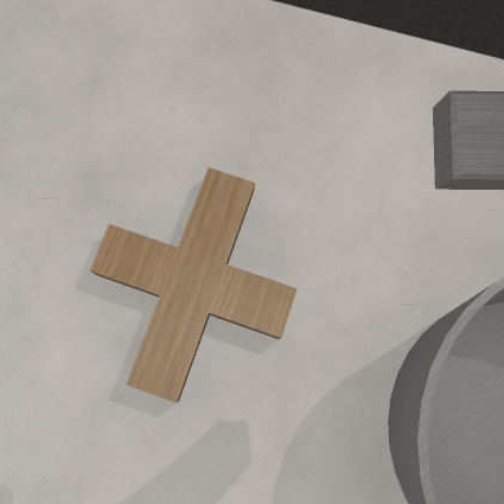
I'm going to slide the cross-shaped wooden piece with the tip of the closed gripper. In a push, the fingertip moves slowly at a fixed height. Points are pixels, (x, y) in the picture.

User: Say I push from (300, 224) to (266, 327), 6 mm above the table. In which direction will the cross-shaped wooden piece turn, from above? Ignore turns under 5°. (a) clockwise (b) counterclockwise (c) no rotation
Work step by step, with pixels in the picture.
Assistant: In the picture, it goes mostly down.
The center of mass is at (194, 281).
The push's line passes right of the center of mass.
Pushing down, right of the center of mass, turns it clockwise.
Answer: a
